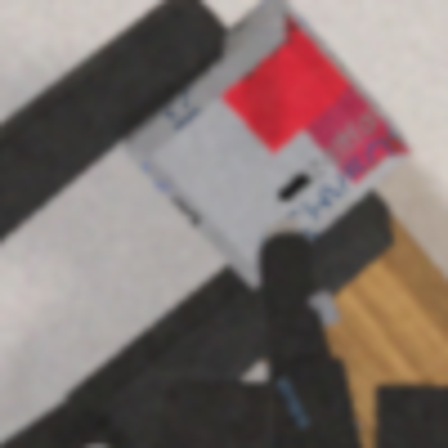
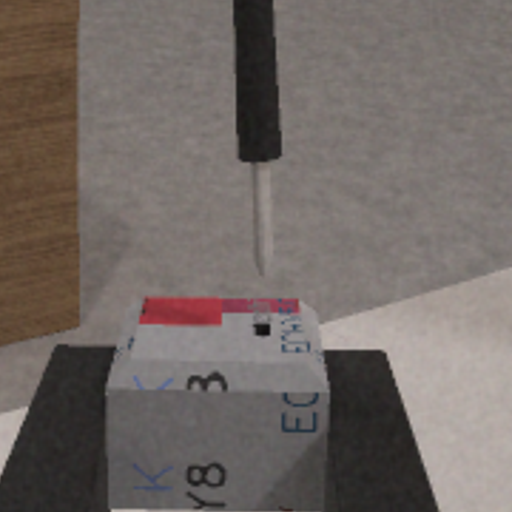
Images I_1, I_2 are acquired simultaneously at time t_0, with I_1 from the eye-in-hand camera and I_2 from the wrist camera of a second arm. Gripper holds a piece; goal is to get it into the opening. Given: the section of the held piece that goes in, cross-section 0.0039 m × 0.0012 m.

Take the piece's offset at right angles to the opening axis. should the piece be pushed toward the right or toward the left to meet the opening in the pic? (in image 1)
toward the right
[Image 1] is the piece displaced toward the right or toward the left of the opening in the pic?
toward the left
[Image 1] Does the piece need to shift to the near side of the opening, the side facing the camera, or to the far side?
near
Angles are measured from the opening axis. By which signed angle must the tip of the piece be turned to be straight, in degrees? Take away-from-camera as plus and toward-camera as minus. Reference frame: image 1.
-3°
